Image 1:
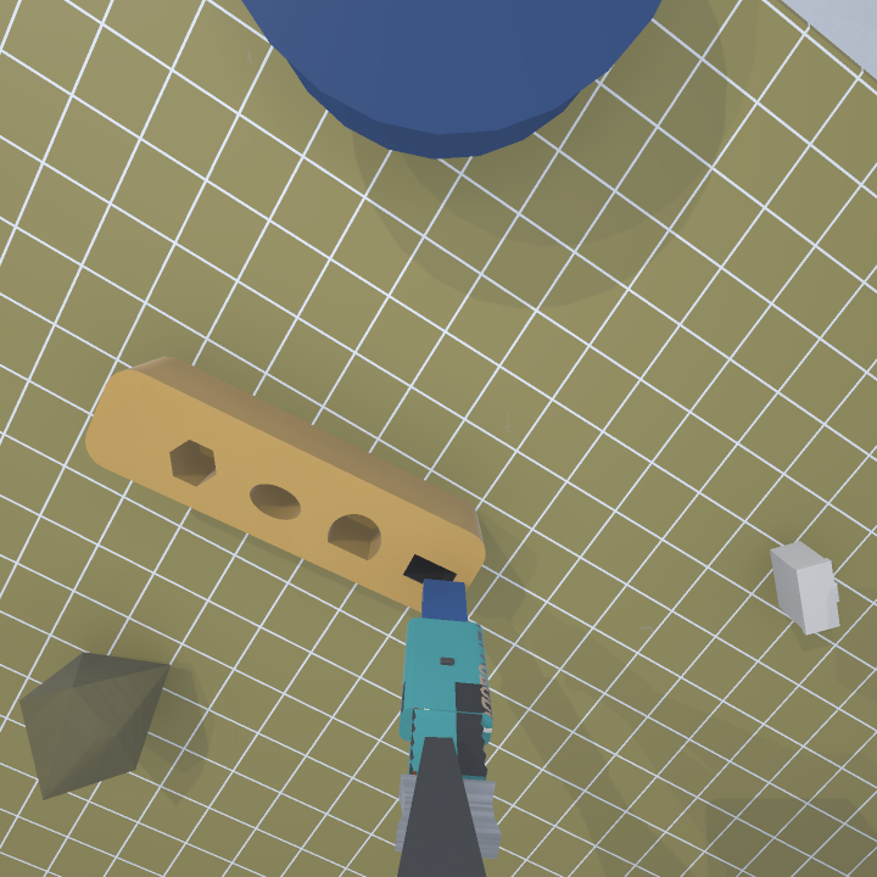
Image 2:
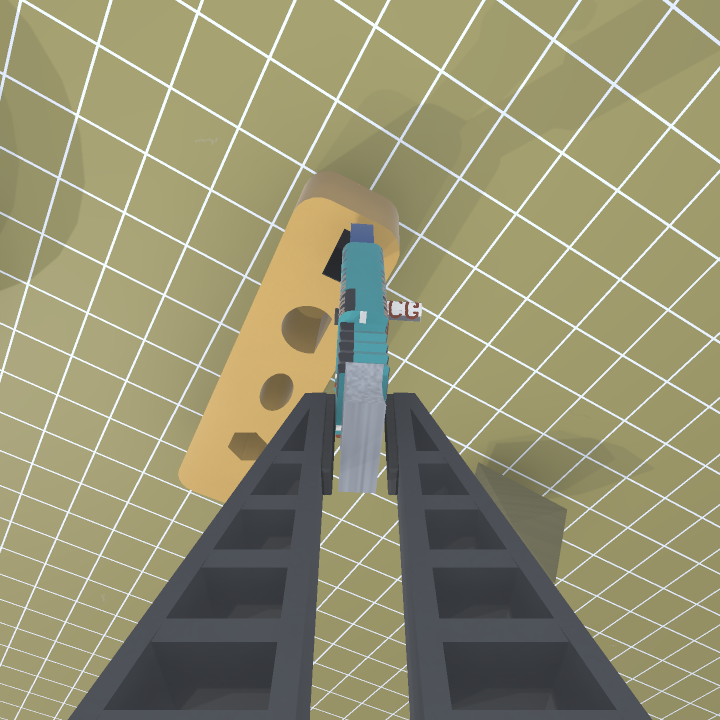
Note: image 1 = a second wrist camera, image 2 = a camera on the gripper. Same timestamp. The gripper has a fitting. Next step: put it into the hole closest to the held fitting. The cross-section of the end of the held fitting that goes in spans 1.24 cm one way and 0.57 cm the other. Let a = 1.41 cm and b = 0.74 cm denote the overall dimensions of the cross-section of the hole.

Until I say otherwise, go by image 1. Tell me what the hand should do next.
Tilt the fitting's tail end 3° nearer to the camera, pivoting on its tip. Turn it 22° clockwise, as seen from its tail end. Move the fitting 3.8 mm to the left and 4.3 mm nearer to the camera. Then push it straight in.
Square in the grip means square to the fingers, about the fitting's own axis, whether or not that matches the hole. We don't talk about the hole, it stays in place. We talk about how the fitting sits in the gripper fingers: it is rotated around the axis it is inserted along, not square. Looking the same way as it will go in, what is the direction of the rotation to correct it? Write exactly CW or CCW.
CCW
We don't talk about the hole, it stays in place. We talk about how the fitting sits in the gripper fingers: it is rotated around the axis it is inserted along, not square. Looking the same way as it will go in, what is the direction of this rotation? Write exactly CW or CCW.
CW
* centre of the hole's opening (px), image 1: [430, 574]
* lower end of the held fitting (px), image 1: [443, 588]
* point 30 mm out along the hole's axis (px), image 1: [431, 633]
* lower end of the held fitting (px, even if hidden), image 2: [360, 245]
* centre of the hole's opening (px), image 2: [346, 258]
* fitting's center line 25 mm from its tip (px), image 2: [360, 288]
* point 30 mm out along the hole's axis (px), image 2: [337, 309]
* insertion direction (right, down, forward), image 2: [0.05, -0.54, 0.84]
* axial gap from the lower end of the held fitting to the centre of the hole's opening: 1.1 mm
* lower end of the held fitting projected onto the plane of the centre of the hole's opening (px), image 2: [360, 243]
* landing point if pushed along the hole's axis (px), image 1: [443, 586]
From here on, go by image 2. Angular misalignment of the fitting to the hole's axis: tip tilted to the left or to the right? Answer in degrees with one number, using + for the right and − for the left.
-3
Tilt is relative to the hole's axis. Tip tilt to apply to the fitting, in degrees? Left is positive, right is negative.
-3°
